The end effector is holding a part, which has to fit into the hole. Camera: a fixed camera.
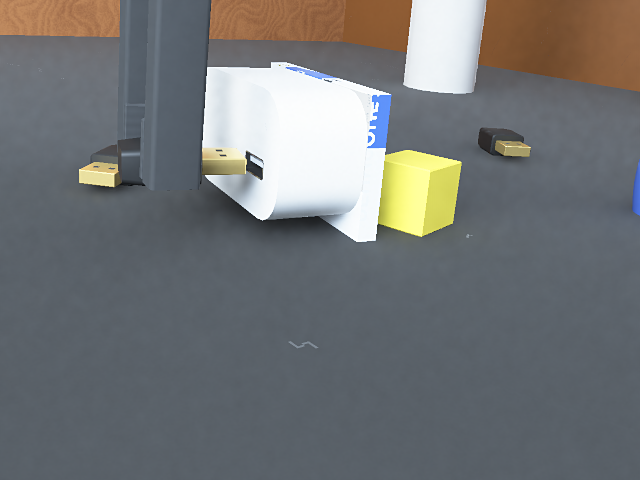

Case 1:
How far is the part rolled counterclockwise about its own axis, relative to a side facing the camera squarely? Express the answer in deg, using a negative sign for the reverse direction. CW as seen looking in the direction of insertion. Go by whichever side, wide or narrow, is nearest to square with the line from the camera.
-15
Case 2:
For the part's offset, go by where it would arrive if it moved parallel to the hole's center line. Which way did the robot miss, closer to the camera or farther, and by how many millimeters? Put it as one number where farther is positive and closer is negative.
-3.1 mm
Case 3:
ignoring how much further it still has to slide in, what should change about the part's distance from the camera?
make it farther
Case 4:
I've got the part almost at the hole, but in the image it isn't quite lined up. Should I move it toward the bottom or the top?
bottom
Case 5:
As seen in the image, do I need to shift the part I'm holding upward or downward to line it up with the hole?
downward
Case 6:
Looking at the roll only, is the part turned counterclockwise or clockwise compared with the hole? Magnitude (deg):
clockwise, 1°
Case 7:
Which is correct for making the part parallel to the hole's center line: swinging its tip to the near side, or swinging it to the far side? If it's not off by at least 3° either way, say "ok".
far side
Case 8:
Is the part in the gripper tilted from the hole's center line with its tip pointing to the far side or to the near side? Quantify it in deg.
near side, 8°
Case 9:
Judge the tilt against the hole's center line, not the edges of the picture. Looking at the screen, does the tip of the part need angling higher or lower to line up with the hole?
Higher
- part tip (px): [241, 160]
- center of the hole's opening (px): [254, 165]
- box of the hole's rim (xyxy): [245, 151, 263, 179]
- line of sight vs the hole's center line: 68°
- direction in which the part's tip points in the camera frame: [0.94, -0.04, 0.33]
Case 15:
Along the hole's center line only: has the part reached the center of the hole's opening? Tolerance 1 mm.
no
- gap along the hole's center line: 5.0 mm
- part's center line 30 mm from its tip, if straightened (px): [131, 165]
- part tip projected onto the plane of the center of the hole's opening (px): [258, 160]
